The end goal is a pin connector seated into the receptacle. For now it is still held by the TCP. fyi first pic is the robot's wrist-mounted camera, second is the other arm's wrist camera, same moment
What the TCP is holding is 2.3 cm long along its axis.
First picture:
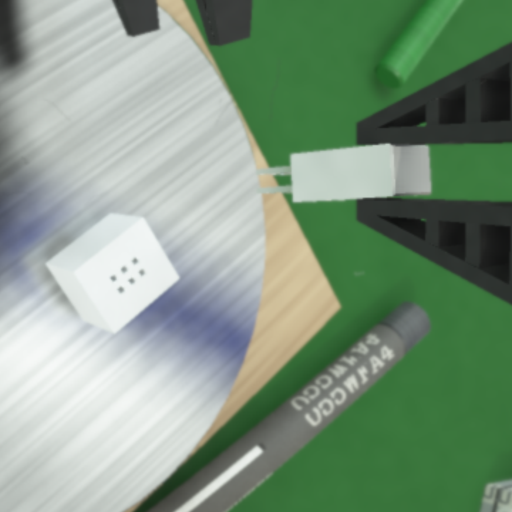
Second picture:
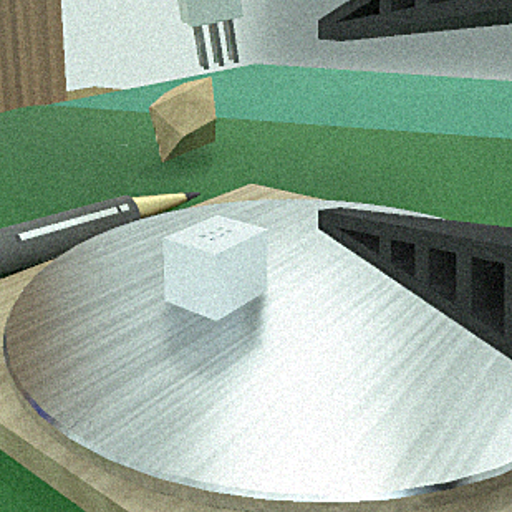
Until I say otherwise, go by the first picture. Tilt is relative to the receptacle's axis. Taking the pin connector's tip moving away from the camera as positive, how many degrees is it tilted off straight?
-9.1°

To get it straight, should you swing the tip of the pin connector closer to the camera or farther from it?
farther

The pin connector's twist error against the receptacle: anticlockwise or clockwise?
The twist error is clockwise.

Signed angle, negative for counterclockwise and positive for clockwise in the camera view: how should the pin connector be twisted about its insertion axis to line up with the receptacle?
-33.0°

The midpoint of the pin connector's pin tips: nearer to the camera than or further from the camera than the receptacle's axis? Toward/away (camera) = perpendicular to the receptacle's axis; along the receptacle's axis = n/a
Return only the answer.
Further

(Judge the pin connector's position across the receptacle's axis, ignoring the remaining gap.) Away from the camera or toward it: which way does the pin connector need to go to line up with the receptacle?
toward

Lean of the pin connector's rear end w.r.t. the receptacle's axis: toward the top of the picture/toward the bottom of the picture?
Up

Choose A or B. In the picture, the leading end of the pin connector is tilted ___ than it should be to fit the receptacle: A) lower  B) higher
A

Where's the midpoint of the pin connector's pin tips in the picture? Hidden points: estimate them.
(270, 181)

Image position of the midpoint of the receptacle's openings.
(128, 275)

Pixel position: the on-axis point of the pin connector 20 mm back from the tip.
(392, 171)

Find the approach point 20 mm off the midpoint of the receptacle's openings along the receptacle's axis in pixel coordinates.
(187, 291)

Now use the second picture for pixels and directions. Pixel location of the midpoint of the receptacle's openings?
(216, 233)

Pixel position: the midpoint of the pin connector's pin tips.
(219, 64)

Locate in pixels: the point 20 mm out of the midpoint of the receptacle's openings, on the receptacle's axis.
(214, 135)

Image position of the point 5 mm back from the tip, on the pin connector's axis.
(214, 34)

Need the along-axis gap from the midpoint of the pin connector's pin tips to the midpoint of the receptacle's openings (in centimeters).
3.59 cm

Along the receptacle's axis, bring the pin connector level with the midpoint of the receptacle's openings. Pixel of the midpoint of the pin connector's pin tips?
(222, 270)

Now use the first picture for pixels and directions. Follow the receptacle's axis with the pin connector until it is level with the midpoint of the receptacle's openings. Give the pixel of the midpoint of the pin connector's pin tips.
(146, 177)

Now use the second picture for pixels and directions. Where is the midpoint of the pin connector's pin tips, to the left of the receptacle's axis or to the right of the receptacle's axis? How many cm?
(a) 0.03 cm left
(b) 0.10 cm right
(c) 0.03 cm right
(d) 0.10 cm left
b
